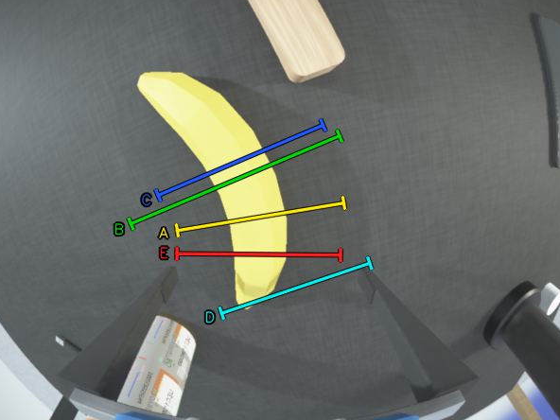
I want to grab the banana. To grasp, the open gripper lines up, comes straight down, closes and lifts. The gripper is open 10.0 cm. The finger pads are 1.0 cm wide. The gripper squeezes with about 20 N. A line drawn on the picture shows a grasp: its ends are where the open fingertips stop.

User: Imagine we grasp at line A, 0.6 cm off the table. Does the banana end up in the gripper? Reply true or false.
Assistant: true
